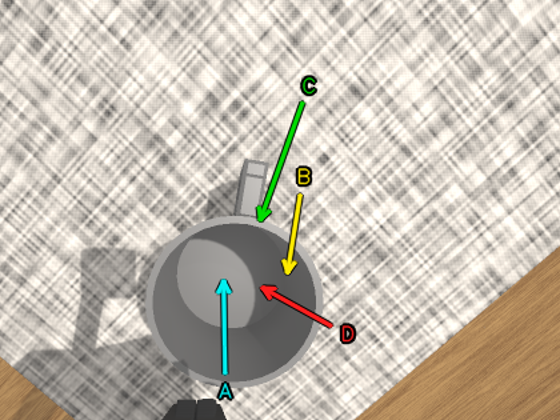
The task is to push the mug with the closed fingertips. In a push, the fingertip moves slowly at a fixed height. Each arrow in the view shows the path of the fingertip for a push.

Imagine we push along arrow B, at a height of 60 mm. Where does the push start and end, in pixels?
From (300, 195) to (287, 272)

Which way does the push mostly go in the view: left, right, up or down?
down

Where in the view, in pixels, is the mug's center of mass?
(233, 276)

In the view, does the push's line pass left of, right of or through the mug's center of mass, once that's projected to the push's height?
Right of it

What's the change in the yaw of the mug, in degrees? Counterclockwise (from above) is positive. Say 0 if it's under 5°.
-24
